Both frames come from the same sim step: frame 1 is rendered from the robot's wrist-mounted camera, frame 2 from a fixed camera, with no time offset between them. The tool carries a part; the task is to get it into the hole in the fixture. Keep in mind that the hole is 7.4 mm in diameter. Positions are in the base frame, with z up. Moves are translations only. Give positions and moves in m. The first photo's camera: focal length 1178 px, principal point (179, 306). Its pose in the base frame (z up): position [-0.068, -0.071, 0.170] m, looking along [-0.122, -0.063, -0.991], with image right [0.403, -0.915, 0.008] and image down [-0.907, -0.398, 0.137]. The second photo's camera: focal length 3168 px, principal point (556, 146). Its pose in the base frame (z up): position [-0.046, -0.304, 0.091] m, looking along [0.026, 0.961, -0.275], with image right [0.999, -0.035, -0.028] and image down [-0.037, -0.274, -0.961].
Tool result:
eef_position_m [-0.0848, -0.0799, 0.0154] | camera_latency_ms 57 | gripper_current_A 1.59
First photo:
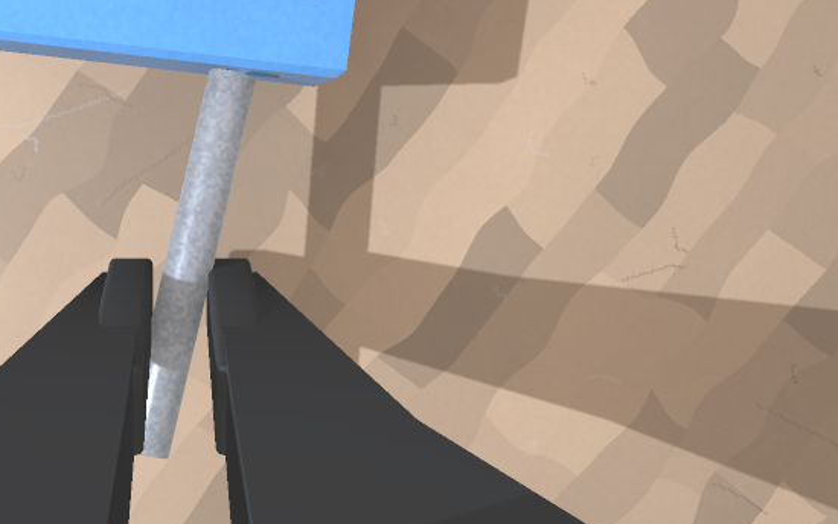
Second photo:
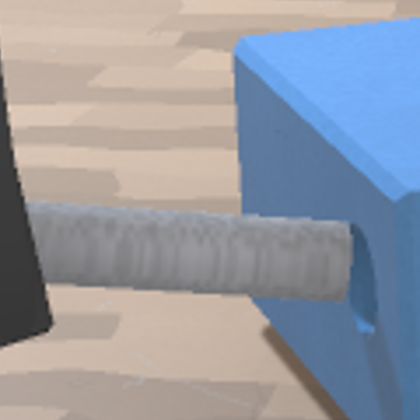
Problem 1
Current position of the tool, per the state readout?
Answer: [-0.0848, -0.0799, 0.0154]
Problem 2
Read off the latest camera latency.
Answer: 57 ms
